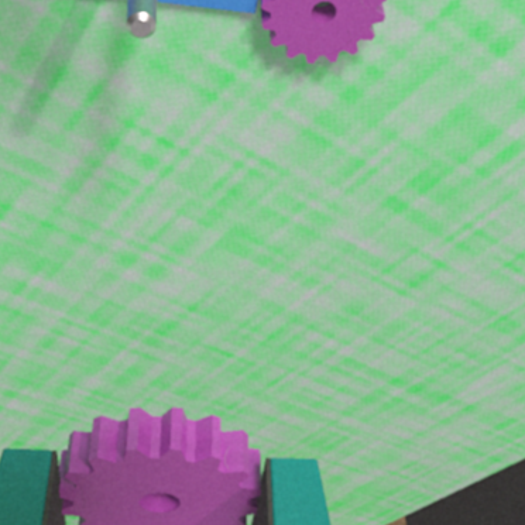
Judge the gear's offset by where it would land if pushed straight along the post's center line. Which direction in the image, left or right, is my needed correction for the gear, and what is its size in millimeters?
Left, 6.2 mm
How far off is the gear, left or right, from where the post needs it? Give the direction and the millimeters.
6.2 mm right
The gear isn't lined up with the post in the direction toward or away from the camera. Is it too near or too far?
Too far
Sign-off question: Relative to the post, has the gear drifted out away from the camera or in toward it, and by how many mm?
Out away from the camera, 24.3 mm
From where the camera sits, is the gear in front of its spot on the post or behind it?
behind
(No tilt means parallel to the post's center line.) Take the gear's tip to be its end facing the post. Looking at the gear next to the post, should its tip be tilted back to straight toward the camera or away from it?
Its tip should be tilted back toward the camera.
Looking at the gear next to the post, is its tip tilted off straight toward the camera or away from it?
Its tip is tilted off away from the camera.
